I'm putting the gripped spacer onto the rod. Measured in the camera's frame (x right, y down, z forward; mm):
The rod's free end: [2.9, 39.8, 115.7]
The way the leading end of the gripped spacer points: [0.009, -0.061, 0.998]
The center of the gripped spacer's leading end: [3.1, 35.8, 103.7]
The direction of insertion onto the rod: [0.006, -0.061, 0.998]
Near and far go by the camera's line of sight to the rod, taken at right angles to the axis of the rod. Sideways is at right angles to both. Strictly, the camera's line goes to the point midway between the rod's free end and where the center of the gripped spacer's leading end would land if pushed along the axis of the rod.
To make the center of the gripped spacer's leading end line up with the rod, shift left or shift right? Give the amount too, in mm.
0.5 mm left
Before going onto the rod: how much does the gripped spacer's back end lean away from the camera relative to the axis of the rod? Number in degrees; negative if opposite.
0
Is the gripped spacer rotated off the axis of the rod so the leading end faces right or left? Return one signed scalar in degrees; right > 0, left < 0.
0
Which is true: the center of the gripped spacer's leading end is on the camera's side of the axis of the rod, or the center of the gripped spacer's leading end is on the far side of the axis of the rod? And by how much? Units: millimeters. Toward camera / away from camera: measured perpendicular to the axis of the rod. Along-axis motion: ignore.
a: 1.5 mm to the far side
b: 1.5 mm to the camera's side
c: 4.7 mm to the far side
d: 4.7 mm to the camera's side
d
